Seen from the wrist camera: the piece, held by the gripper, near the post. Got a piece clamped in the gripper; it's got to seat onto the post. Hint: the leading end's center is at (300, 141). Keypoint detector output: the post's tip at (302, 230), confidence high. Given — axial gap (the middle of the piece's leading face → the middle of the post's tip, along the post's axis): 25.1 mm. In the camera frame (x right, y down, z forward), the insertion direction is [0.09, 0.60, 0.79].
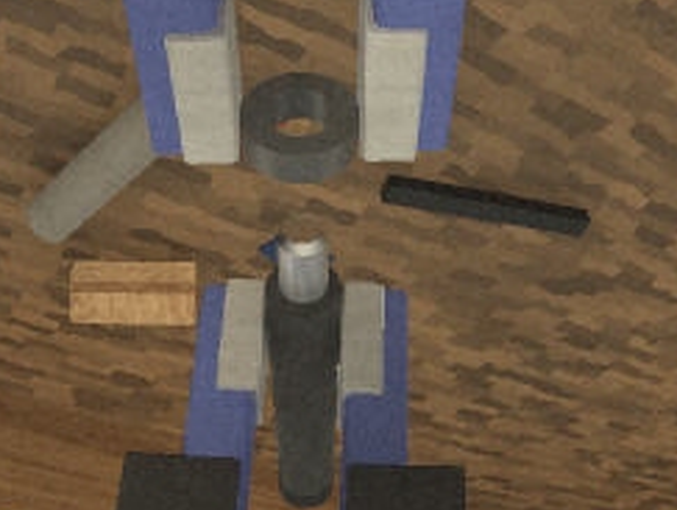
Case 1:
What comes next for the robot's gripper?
It's lined up and straight, so guide it straight on.

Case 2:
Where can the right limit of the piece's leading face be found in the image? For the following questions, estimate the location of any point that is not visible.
(358, 140)

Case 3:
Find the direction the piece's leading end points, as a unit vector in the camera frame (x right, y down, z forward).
[0.09, 0.60, 0.79]

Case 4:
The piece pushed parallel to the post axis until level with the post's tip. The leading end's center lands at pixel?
(302, 230)

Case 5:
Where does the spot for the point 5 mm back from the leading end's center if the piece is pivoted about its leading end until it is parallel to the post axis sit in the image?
(299, 121)
